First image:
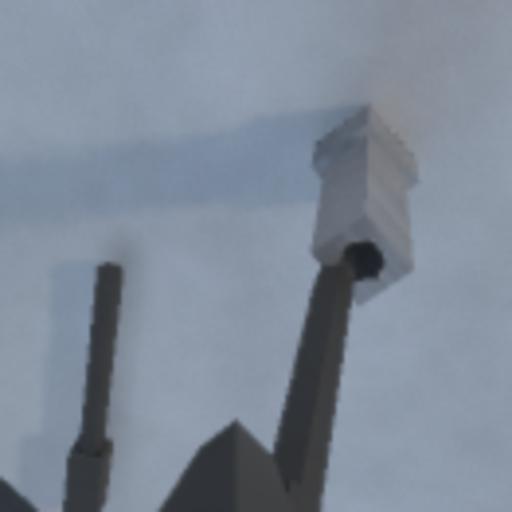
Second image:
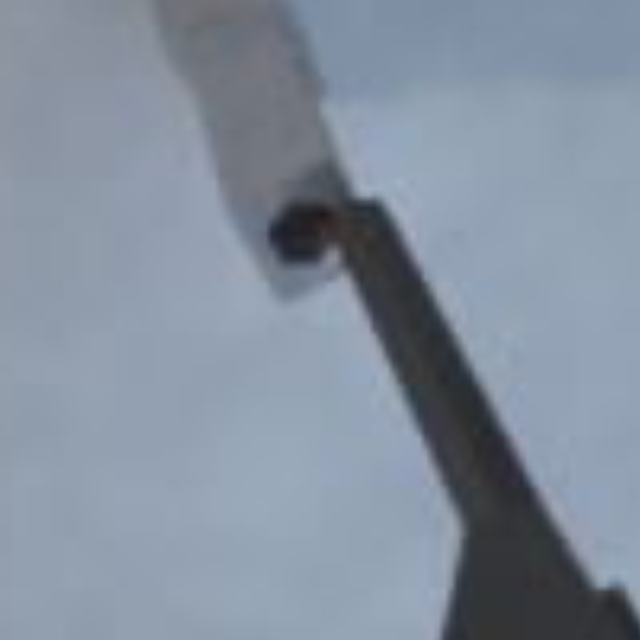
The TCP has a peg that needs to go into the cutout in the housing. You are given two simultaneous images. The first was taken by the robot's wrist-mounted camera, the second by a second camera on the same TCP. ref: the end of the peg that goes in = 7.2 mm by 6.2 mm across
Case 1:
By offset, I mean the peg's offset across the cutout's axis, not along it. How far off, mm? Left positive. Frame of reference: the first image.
5 mm
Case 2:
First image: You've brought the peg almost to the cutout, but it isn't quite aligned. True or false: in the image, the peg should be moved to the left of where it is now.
False
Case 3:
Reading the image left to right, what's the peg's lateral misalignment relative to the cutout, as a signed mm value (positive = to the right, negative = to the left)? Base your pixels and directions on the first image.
-5 mm
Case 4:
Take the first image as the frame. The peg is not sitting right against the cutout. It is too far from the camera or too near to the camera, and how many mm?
Too far from the camera, by 3 mm.
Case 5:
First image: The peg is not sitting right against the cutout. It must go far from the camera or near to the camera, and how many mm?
Near to the camera, by 3 mm.
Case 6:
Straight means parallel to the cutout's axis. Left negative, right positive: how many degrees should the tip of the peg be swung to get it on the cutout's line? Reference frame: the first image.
-3°
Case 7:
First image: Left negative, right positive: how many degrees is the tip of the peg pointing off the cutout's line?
3°
